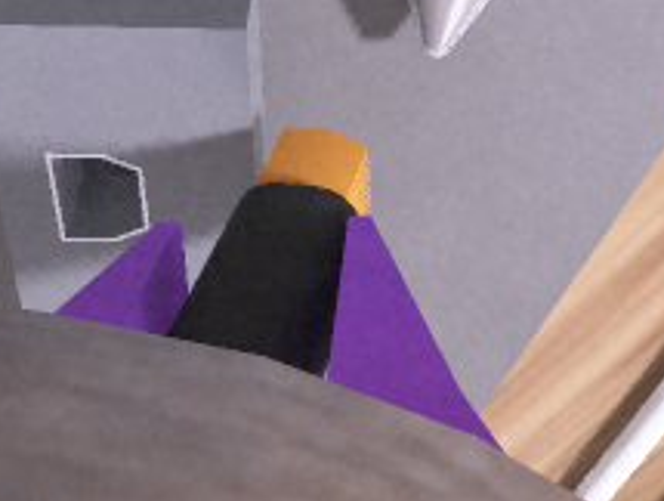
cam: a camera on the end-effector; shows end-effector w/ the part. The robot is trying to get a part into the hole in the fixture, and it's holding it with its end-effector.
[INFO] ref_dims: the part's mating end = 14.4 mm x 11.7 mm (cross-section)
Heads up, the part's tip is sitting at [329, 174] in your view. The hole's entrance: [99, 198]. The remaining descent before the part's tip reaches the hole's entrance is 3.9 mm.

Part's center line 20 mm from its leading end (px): [293, 254]
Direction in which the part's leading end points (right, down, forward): [0.16, -0.56, 0.82]
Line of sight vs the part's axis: 34.6°
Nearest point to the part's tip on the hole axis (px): [95, 215]
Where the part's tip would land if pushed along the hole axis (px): [329, 157]

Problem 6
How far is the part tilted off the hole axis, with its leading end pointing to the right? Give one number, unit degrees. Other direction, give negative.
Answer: 12.1

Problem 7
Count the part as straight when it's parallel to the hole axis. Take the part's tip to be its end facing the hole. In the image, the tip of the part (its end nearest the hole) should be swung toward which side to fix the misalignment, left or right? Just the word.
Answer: left

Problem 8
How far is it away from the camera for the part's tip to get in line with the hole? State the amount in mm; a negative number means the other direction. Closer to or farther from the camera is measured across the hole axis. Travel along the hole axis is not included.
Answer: 14

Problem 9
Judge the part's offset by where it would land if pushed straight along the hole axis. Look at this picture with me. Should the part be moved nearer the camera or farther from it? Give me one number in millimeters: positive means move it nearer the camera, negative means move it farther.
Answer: -14 mm
